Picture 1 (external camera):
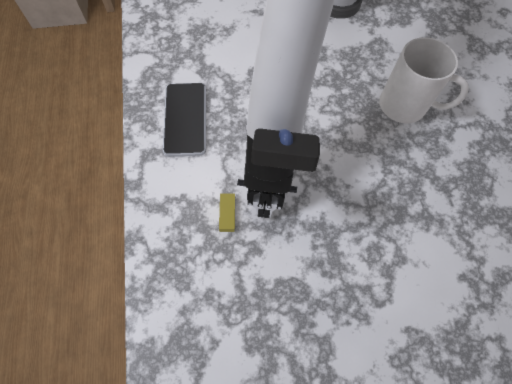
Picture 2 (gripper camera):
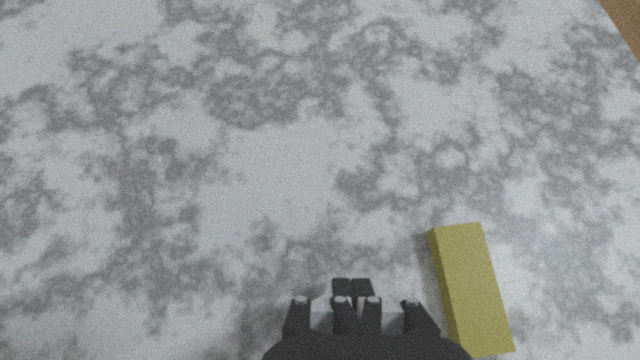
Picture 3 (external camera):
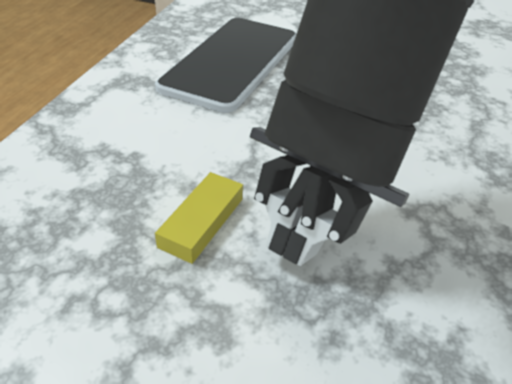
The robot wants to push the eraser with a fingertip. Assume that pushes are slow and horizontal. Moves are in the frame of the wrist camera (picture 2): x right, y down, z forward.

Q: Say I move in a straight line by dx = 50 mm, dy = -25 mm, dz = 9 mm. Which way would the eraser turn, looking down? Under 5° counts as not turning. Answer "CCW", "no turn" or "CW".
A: CW
